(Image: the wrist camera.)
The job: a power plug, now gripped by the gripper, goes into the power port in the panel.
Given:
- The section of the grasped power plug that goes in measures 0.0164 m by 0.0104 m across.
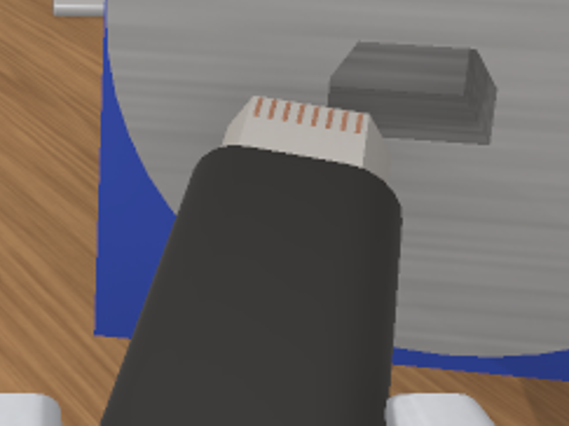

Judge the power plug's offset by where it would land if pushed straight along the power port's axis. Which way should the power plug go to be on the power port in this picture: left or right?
right
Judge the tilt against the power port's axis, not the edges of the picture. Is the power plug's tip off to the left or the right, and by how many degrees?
The right, 14°
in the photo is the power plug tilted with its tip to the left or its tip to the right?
right
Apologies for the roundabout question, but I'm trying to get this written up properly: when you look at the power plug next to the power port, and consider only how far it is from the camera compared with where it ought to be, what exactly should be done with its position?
Move it closer to the camera
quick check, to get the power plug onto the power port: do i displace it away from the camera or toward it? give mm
toward the camera, 2 mm
